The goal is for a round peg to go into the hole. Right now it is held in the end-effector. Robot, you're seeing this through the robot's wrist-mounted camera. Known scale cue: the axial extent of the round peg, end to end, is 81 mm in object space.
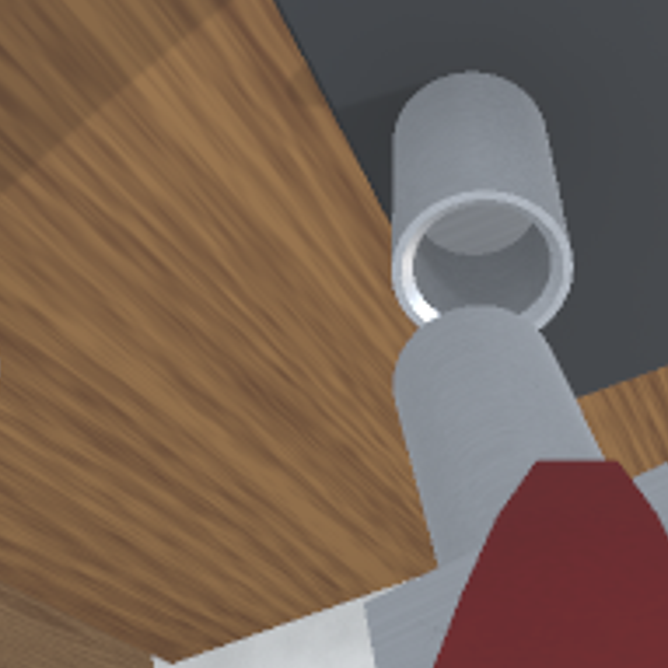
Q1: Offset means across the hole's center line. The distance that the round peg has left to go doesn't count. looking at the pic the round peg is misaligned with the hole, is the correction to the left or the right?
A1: to the right
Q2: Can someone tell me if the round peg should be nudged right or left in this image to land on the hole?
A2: It should be nudged right.
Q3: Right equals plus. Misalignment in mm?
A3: -2 mm
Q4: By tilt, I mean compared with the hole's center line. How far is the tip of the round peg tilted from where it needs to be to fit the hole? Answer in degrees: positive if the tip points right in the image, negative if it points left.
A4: -7°
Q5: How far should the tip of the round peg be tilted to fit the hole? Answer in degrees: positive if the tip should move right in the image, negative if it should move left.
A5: +7°
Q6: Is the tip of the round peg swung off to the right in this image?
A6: No.
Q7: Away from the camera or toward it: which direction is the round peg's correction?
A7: Away from the camera.
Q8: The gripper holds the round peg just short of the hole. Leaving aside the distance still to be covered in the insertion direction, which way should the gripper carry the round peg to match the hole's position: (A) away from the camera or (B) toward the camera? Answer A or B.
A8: A
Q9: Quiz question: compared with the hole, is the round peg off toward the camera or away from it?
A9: Toward it
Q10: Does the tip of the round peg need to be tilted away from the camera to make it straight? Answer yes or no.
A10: no
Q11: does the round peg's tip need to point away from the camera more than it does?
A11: no
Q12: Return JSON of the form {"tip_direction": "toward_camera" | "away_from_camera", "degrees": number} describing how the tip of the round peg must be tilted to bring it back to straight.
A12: {"tip_direction": "toward_camera", "degrees": 7}
